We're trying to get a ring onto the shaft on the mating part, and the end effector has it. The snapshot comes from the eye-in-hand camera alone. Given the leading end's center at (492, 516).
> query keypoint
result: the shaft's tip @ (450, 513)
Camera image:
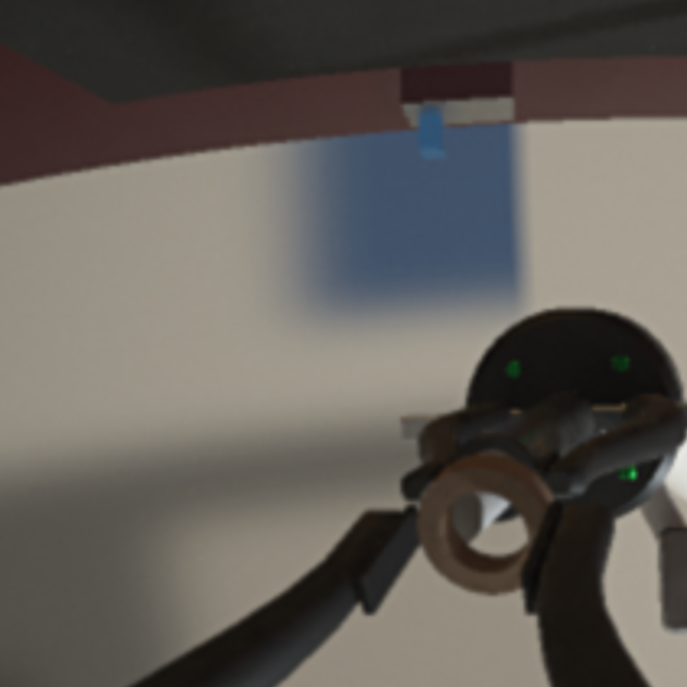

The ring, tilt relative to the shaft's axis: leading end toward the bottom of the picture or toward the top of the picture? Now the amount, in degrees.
12 degrees up

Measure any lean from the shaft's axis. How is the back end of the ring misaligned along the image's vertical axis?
Tilted down

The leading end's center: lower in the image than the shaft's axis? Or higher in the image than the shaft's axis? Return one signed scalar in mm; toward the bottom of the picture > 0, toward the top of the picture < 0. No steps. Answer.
-0.6

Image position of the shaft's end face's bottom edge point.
(452, 547)

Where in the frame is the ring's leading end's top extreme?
(486, 453)

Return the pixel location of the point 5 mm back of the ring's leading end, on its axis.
(485, 530)

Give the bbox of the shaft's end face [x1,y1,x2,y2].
[417, 478, 484, 547]

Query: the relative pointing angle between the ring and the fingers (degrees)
0

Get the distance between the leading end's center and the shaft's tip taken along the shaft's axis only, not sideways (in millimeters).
4.9

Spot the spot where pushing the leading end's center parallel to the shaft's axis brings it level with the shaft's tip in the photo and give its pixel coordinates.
(499, 510)
